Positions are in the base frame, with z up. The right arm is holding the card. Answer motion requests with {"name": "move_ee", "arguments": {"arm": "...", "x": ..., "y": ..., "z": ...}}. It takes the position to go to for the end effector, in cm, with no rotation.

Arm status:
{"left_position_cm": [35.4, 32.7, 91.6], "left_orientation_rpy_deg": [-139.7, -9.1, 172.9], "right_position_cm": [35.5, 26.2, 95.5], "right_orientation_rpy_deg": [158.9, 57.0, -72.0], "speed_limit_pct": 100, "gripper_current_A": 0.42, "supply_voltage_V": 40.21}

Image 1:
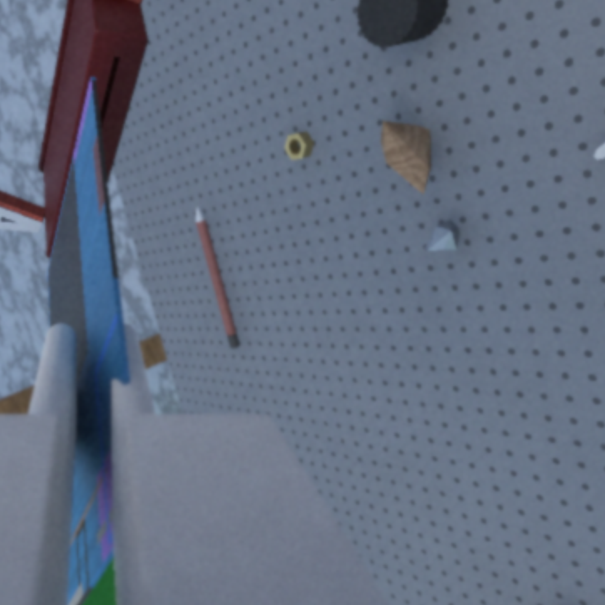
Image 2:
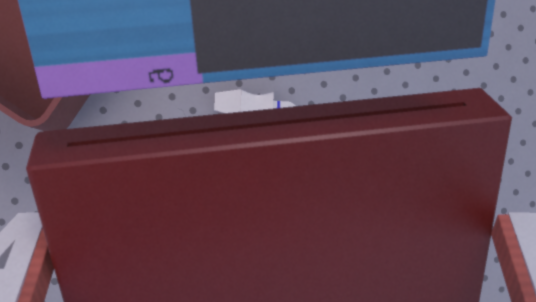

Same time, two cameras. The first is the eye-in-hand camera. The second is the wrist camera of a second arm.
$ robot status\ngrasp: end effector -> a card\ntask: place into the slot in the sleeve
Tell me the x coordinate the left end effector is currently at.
35.4 cm
